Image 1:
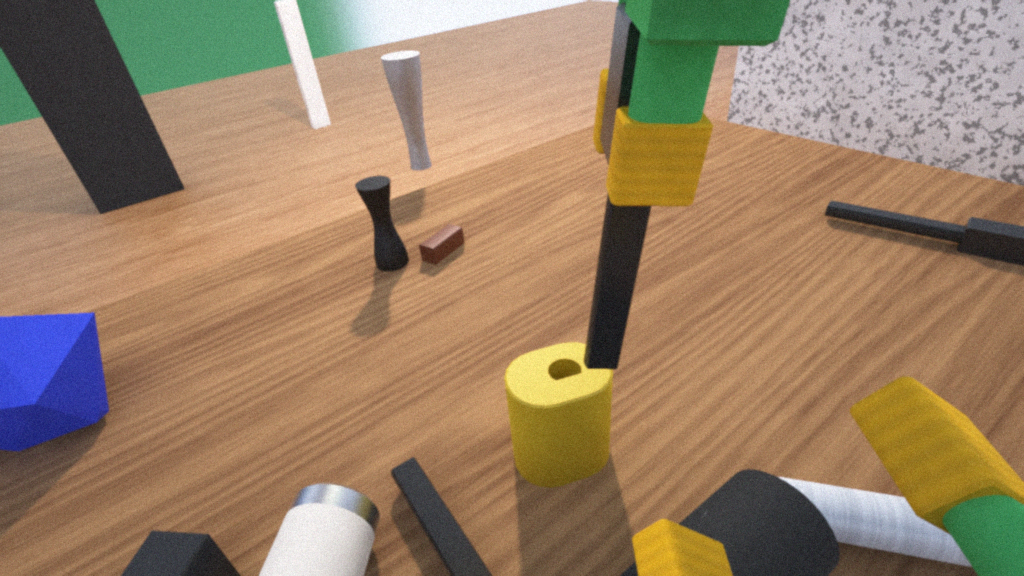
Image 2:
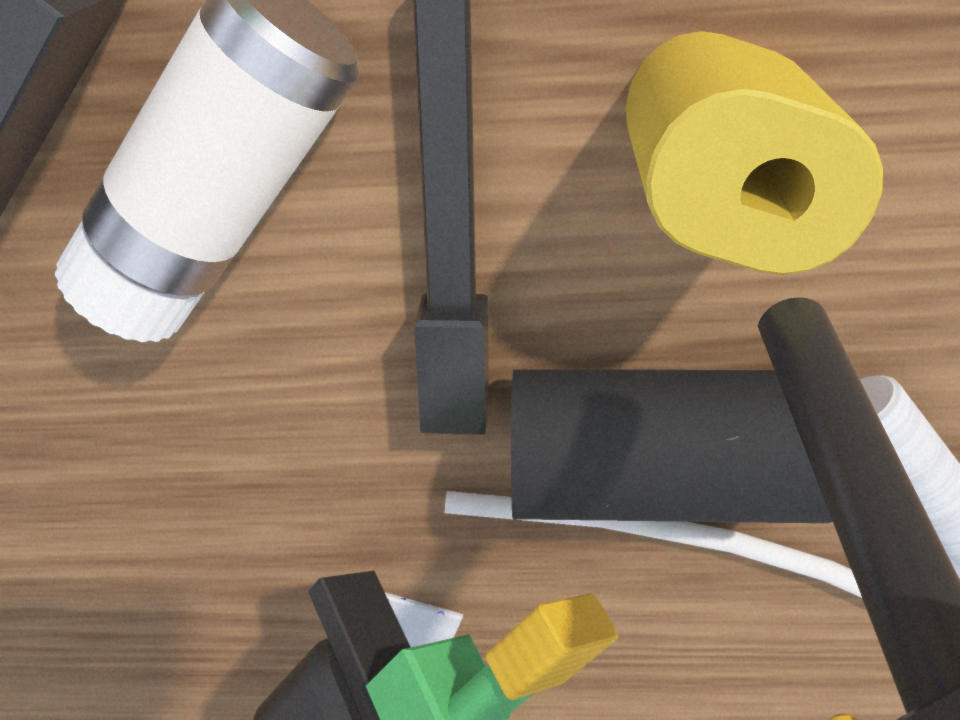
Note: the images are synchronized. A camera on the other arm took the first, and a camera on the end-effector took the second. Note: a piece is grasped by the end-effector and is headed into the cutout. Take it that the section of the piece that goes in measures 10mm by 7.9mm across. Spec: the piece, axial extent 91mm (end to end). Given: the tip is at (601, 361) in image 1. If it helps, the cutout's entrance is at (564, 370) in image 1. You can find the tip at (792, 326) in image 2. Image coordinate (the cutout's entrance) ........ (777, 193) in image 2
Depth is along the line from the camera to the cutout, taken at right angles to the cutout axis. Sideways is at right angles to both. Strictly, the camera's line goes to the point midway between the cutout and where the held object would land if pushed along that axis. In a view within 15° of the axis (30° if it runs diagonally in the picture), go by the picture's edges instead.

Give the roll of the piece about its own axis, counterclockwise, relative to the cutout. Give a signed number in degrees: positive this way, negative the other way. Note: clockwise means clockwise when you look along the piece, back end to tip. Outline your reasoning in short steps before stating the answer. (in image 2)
Across its tip, its midline runs from (772, 344) to (812, 307)
Matched to the cutout, that would run from (779, 347) to (805, 304)
So it's rolled about 18° clockwise
Answer: -18
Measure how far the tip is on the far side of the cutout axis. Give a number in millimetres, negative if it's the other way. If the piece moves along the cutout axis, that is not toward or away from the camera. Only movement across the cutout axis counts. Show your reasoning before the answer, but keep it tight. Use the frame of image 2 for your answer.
Image 2: tip at (792, 326), cutout at (777, 193)
Image 1: tip at (601, 361), cutout at (564, 370)
Let g be the gap along the axis, d the offset away from image 2's camera, and s the offset to the right in image 2
s ≈ -7.1 mm
In image 2 it looks 17.6 mm out along the axis: 0.42 g + 0.91 d + 0.05 s = 17.6
In image 1 it looks 2.3 mm out along the axis: 0.72 g - 0.22 d + 0.66 s = 2.3
Solving: g = 13.8 mm, d = 13.4 mm
Answer: 13.4
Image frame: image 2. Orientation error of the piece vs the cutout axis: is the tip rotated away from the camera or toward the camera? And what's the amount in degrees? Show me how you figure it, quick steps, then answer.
If it were straight, the piece would be seen about 32° from end-on
It's seen about 39° from end-on
Its back end leans 39 - 32 = 7° away from the camera, so its tip points toward the camera
Answer: Toward, 7°
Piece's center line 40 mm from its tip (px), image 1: (621, 246)
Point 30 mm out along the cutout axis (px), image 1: (562, 295)
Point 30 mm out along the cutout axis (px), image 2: (831, 281)
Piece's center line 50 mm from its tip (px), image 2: (916, 609)
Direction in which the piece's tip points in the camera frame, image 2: [0.02, -0.60, 0.80]
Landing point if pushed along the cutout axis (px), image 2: (771, 284)
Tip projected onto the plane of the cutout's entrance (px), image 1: (600, 395)
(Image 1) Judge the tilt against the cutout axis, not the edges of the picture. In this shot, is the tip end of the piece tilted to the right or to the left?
It's tilted to the left.
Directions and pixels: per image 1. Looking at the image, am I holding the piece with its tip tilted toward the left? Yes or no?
Yes
